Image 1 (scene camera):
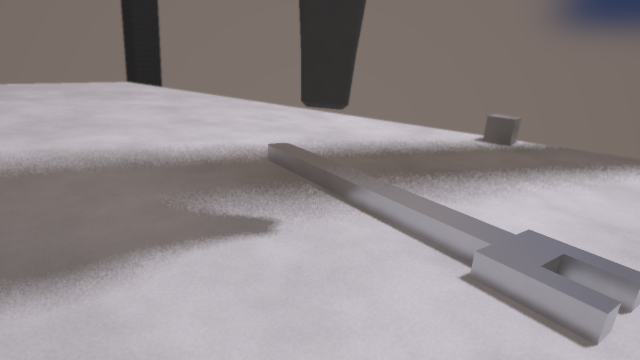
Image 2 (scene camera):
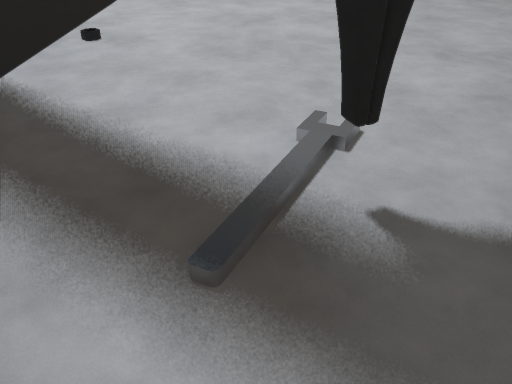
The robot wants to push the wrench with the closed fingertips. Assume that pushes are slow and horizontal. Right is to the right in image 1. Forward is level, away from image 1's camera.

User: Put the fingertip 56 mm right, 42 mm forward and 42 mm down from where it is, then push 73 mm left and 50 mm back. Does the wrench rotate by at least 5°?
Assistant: Yes.
